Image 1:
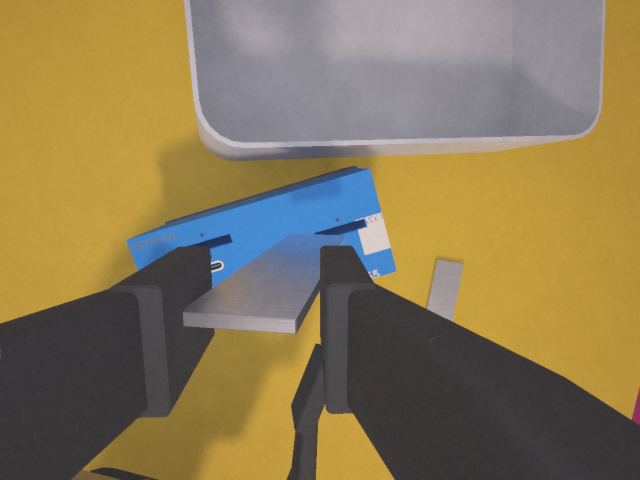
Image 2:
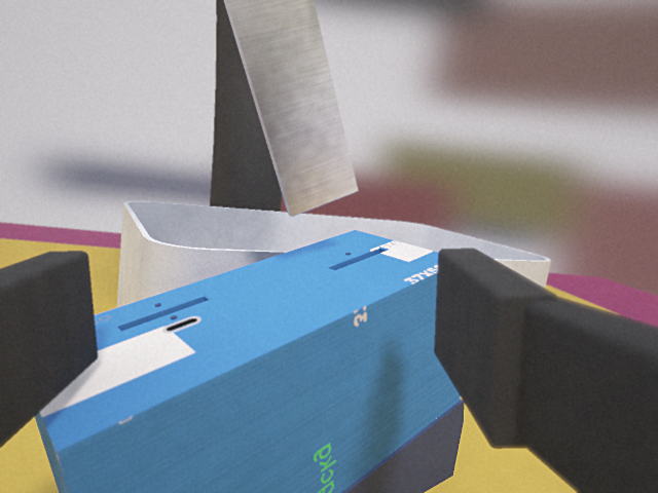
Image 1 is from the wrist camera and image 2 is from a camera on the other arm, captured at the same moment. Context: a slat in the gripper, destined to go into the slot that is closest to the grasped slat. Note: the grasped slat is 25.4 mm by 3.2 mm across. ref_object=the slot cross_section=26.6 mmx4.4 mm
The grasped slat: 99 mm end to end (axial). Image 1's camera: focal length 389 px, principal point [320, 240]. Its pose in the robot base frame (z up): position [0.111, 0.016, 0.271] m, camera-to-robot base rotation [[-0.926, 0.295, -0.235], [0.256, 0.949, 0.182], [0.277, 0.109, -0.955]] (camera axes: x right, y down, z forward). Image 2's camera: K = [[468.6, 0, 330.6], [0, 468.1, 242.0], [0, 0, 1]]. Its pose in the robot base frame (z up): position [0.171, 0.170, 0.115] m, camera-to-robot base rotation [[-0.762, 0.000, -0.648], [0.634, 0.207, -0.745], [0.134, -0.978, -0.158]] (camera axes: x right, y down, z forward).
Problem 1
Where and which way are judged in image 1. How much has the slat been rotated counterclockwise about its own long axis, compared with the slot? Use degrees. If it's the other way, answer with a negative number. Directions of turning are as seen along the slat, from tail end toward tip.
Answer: -16.1
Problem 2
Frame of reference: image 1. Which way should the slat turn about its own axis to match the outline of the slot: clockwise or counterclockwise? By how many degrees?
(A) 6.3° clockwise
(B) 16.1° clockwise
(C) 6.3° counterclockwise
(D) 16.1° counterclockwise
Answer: D
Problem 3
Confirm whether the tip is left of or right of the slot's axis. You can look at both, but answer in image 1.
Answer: left
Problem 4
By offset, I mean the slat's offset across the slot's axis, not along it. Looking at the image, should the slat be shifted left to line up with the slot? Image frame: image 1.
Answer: No
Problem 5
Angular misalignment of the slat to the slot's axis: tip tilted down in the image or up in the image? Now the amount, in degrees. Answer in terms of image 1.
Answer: 0.0°
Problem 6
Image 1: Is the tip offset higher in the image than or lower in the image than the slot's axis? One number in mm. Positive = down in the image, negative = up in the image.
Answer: -0.1
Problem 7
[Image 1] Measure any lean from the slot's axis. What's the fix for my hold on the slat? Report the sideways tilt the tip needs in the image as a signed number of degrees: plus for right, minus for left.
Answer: -11.4°
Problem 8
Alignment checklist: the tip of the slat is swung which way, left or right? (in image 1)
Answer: right
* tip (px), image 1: [317, 238]
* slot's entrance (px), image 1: [340, 230]
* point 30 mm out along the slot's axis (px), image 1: [346, 241]
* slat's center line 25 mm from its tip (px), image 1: [306, 249]
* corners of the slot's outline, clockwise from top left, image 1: [314, 233], [364, 218], [366, 226], [316, 241]
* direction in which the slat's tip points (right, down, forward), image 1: [0.16, -0.18, 0.97]
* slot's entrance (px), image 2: [358, 257]
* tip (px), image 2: [323, 203]
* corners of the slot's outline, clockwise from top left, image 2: [326, 266], [379, 246], [388, 249], [335, 269]
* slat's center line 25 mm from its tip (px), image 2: [304, 130]
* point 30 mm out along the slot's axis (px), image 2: [354, 176]
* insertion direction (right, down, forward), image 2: [0.06, 0.94, 0.32]
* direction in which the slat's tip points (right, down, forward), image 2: [0.24, 0.89, 0.39]
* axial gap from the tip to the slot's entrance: 22.4 mm
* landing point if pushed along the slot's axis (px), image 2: [328, 264]
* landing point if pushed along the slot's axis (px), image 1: [316, 230]
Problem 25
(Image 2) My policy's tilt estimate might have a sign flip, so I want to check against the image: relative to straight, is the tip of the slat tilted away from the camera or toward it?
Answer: The tip is tilted away from the camera.
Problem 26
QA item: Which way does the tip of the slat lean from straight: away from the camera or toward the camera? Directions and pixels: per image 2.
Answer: The tip leans 4.8° away from the camera.
